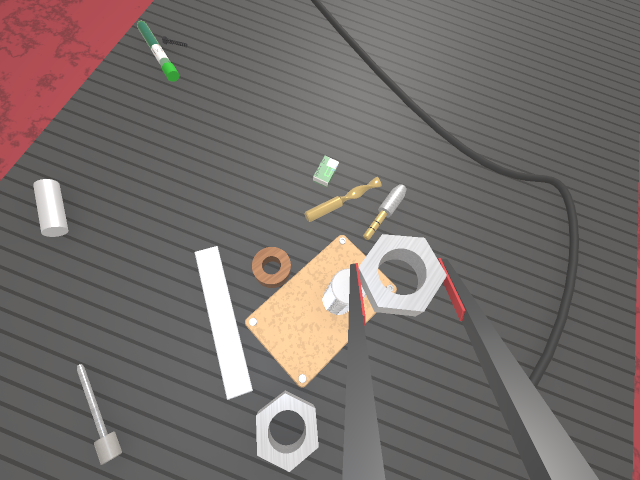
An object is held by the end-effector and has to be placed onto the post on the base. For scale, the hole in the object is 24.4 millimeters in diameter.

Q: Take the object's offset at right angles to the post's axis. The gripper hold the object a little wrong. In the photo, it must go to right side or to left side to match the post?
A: Left side
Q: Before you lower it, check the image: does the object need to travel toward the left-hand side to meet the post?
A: Yes
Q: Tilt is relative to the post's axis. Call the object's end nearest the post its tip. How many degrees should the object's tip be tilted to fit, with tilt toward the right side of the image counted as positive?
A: -9°
